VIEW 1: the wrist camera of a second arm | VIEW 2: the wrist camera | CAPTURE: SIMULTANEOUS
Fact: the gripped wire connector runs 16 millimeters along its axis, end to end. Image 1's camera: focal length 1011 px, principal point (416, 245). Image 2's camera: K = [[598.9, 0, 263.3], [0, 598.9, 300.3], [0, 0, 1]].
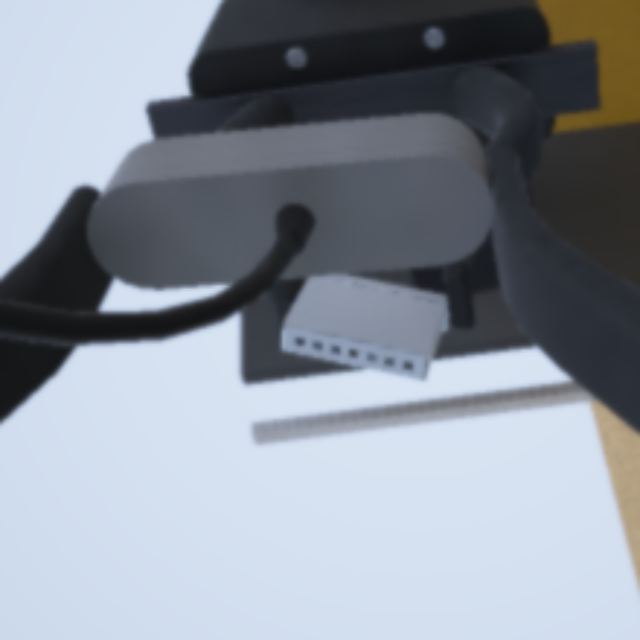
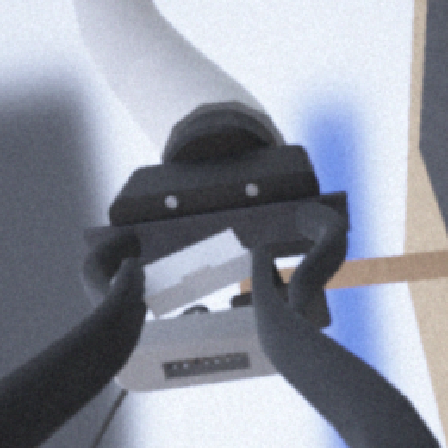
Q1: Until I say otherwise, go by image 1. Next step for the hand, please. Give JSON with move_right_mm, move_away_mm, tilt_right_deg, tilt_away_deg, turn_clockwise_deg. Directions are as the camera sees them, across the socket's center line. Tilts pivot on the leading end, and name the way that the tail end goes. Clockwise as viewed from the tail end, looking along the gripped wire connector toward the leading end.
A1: {"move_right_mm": -10.5, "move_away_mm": -32.2, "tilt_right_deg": -13, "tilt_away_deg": 6, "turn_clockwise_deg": 11}
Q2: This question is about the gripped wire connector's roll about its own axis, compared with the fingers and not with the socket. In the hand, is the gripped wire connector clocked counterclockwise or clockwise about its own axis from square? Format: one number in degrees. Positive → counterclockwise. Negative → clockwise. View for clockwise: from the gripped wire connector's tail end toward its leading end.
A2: 13
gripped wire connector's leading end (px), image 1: (353, 353)
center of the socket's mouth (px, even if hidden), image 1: (305, 170)
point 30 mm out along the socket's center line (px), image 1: (320, 97)
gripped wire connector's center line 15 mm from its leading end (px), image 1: (377, 300)
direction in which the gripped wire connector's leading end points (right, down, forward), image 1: [-0.22, 0.52, -0.82]
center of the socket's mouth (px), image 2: (206, 365)
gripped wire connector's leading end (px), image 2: (189, 257)
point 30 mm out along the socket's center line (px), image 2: (198, 436)
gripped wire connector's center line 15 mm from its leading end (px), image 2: (200, 283)
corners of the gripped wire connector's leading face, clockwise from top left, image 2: (140, 268), (230, 228), (237, 247), (150, 286)
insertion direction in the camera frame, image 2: [-0.02, -0.45, 0.89]
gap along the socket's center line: 3.0 mm
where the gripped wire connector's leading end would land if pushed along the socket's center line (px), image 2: (191, 252)
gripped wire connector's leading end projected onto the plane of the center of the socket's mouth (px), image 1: (352, 364)
